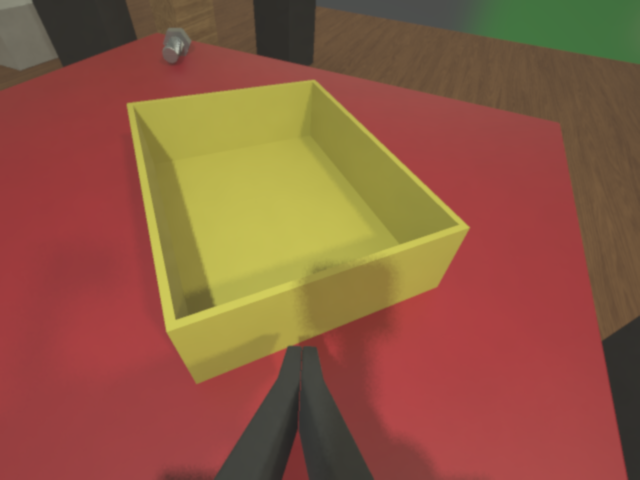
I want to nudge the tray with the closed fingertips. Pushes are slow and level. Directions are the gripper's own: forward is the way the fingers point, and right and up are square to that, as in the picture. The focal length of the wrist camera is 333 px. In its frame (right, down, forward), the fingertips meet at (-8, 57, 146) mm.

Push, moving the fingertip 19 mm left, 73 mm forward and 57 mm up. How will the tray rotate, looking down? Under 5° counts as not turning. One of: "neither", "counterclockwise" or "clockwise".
neither
